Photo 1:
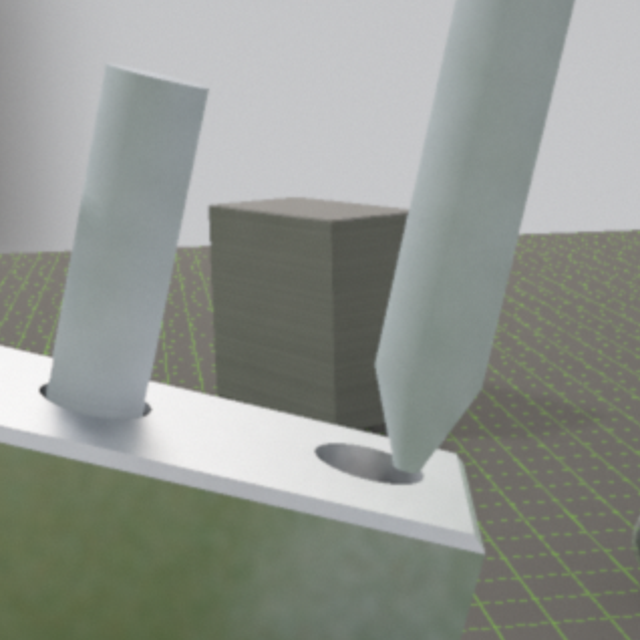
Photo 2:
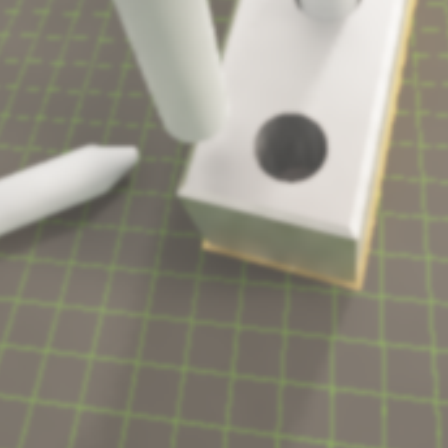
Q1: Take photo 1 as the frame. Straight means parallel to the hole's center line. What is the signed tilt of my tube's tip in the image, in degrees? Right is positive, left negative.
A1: 2°

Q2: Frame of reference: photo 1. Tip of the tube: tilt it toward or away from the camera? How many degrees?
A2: Away, 2°

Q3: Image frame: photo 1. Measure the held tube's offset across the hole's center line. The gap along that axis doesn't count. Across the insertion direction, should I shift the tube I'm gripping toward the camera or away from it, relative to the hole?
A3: I should shift it away from the camera.

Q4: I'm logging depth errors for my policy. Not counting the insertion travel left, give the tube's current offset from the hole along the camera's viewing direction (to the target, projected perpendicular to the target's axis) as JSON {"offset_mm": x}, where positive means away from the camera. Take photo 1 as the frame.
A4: {"offset_mm": -18.6}

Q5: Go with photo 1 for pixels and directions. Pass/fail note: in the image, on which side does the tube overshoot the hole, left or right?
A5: Right

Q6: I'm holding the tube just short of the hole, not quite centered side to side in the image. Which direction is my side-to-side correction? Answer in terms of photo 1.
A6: Leftward.

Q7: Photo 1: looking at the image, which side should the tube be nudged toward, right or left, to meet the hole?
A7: left
